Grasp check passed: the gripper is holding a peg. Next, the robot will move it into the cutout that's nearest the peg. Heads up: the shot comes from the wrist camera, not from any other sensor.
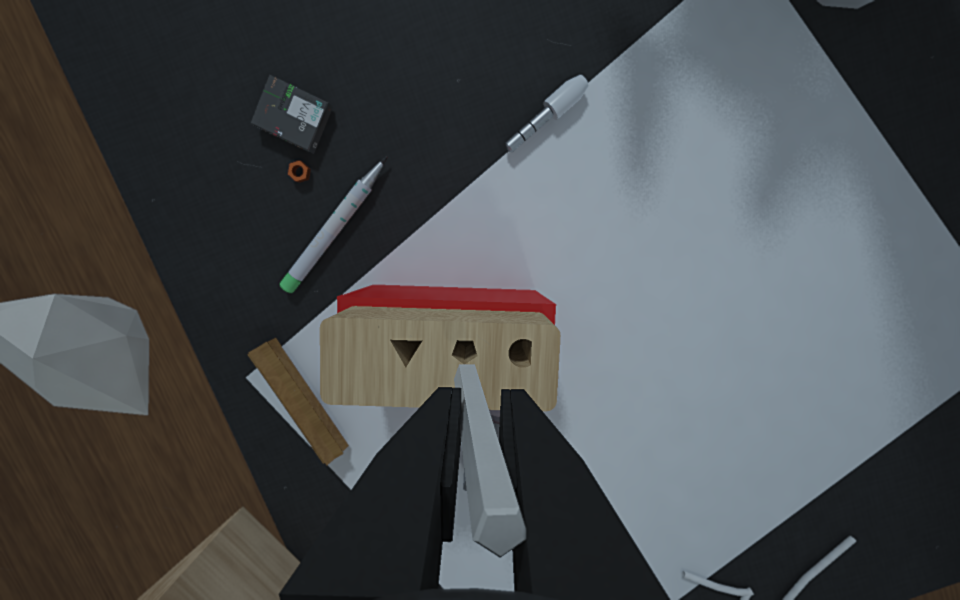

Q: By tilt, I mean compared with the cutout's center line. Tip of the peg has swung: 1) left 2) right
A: 1

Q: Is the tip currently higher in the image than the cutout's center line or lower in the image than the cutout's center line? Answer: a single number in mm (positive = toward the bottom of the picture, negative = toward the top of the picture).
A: 4.0

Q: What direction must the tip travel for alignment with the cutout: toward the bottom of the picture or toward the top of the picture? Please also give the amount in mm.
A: up, 4.0 mm

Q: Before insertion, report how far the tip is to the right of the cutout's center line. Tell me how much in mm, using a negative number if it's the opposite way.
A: 1.0

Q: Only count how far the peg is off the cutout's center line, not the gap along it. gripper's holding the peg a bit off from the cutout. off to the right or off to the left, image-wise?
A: to the right

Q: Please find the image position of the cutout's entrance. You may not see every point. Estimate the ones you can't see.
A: [464, 351]

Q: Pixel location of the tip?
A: [466, 374]

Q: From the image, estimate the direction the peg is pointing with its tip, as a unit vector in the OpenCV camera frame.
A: [-0.10, -0.12, 0.99]

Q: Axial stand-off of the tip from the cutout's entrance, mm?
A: Unclear from nearly end-on: about 10 to 26 mm. A look from the side would help.

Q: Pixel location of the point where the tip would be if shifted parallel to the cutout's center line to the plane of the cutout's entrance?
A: [467, 362]

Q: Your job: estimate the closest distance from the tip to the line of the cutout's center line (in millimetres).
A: 4.1 mm
